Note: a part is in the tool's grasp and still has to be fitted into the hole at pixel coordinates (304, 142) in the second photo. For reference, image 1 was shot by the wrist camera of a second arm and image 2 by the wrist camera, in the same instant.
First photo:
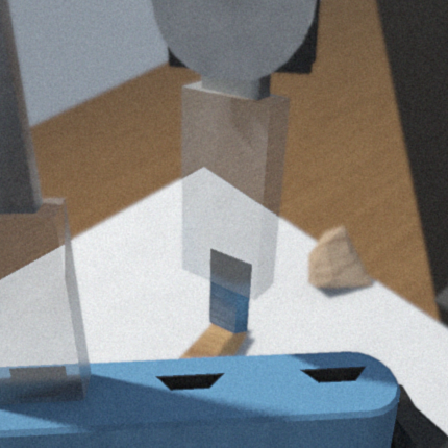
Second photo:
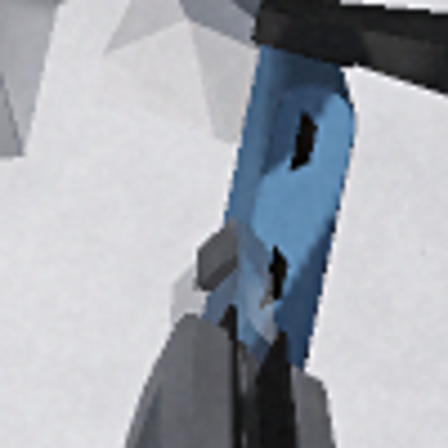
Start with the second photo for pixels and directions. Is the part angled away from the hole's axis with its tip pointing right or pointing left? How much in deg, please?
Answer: 1 degree left
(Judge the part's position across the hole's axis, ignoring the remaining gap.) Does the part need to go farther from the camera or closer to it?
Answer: Closer to the camera, by 11.5 mm.
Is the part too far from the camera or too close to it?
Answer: Too far from the camera, by 11.5 mm.
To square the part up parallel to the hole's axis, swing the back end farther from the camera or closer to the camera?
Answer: Farther
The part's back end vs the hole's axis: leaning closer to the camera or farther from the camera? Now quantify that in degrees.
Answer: 2 degrees closer
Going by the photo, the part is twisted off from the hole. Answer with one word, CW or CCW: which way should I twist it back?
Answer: CCW
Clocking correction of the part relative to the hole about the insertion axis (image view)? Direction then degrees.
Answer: CCW 37 deg
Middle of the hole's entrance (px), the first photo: [335, 374]
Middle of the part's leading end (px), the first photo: [224, 325]
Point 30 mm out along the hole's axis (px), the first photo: [357, 171]
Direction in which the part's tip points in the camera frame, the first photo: [-0.05, 0.90, 0.43]
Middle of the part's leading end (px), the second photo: [219, 235]
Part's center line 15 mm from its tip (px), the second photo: [220, 287]
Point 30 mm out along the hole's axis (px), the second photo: [321, 247]
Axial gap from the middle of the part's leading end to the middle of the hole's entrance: 1.7 mm
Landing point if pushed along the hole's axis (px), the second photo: [219, 230]
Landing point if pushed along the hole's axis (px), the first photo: [224, 334]
